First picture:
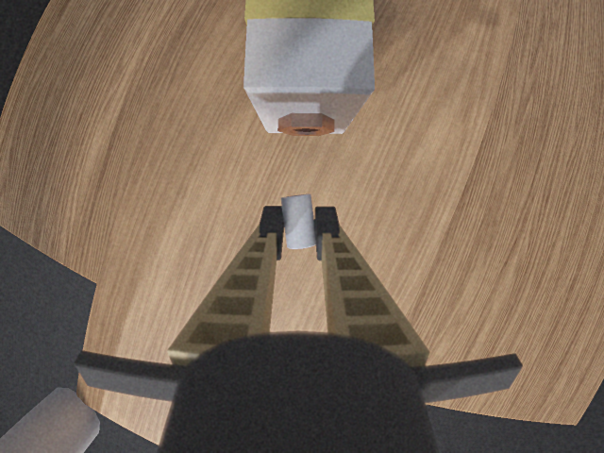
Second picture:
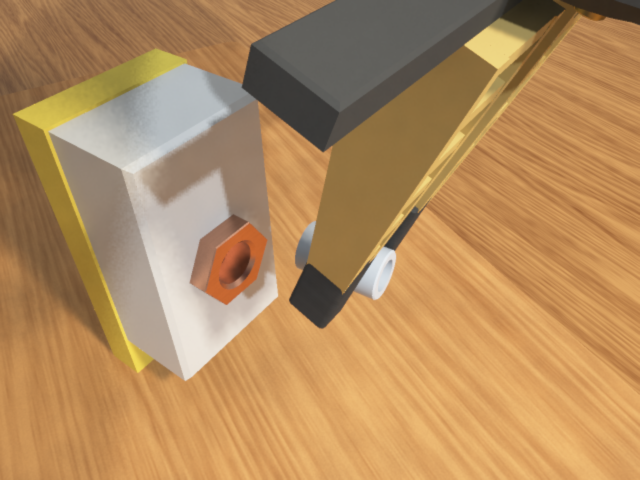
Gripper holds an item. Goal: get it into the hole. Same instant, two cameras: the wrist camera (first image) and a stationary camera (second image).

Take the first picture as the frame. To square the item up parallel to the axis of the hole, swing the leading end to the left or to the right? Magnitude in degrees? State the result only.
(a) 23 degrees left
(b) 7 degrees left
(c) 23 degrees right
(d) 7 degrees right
d
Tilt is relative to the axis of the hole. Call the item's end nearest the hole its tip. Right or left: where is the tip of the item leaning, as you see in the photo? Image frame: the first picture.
left
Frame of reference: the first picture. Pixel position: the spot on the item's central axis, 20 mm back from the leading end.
(300, 237)
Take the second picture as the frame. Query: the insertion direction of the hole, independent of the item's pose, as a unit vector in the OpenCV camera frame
[-0.80, -0.39, 0.46]
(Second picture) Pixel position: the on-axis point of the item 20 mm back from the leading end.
(371, 270)
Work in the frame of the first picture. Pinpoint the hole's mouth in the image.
(306, 131)
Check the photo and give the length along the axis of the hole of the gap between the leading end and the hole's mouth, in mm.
37 mm
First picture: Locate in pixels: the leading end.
(295, 195)
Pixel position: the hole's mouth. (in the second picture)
(238, 264)
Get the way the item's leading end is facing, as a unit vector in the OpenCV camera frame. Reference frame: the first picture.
[-0.12, -0.98, -0.13]
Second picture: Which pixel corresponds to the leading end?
(307, 245)
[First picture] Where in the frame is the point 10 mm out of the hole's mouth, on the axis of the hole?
(306, 148)
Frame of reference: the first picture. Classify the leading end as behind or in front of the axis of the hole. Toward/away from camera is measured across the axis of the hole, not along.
in front
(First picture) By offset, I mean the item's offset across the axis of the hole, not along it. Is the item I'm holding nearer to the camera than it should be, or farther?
It's nearer than it should be.
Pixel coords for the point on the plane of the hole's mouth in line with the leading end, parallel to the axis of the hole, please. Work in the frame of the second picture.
(214, 198)
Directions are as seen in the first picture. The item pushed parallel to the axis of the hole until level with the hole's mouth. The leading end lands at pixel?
(296, 118)
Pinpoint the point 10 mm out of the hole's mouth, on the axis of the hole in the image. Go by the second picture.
(259, 276)
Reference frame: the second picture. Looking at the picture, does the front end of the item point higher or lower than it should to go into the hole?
lower
